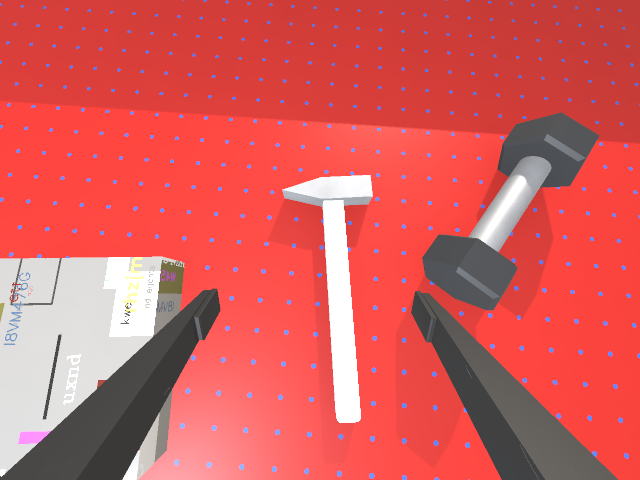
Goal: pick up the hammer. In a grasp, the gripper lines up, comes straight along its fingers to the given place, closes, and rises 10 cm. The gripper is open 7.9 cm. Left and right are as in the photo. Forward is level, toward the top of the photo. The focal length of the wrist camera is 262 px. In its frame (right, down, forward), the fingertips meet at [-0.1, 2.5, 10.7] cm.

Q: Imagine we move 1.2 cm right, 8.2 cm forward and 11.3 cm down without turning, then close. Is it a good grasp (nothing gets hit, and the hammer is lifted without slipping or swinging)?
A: Yes

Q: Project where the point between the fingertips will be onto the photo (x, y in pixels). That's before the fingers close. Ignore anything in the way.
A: [330, 205]

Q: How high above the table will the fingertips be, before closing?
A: 1.1 cm

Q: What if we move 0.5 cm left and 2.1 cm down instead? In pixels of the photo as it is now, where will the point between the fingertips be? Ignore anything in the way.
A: [307, 299]

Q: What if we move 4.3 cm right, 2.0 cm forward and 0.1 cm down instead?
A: [416, 252]

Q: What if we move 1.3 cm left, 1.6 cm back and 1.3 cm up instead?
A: [279, 348]

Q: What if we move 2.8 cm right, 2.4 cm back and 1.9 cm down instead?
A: [377, 354]
